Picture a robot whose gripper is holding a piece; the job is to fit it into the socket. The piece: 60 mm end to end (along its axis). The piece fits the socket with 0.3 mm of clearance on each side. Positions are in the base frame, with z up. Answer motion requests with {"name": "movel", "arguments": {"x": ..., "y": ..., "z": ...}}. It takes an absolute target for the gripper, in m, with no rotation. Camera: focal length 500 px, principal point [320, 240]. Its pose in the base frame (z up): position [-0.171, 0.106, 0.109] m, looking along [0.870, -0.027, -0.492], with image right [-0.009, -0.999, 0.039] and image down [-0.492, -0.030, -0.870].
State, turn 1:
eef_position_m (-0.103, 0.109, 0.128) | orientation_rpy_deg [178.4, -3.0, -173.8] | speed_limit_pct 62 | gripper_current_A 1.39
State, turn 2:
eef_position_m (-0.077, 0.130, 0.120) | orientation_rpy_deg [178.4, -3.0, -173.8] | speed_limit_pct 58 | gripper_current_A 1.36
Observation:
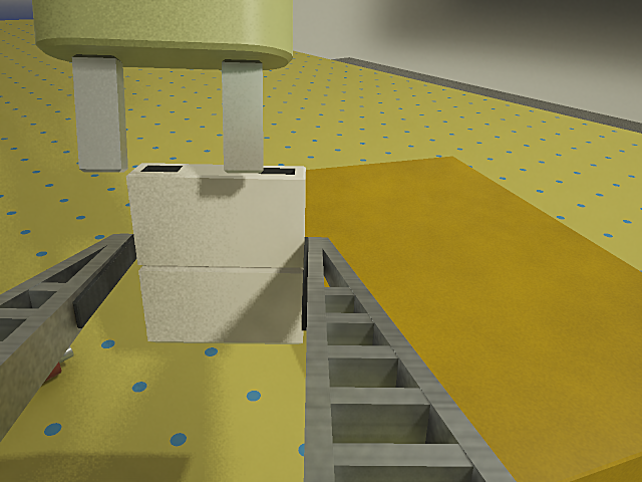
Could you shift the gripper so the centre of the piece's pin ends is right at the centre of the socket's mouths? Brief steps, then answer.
Now at (-0.077, 0.130, 0.120)
Move by (0.014, -0.004, -0.005)
x: -0.077 + 0.014 = -0.063
y: 0.130 - 0.004 = 0.126
z: 0.120 - 0.005 = 0.115
Answer: {"name": "movel", "arguments": {"x": -0.063, "y": 0.126, "z": 0.115}}

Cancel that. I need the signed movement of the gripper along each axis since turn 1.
(0.026, 0.021, -0.008)

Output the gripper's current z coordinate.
0.120 m
